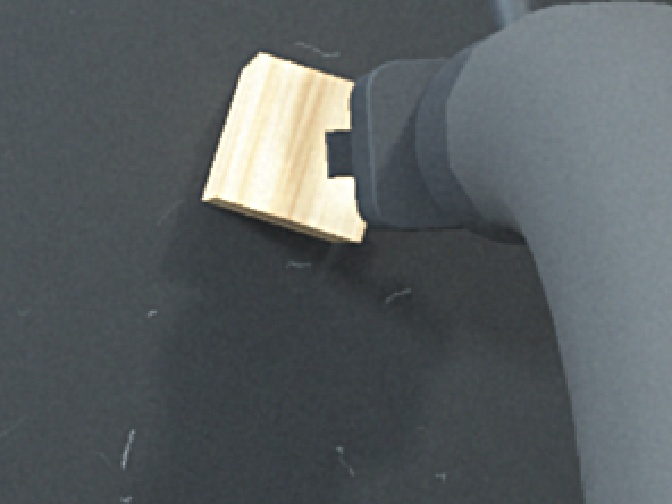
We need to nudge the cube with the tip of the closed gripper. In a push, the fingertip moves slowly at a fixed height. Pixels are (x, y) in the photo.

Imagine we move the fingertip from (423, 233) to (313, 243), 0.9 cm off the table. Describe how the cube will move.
It slides, and turns clockwise by about 25° (seen from above).
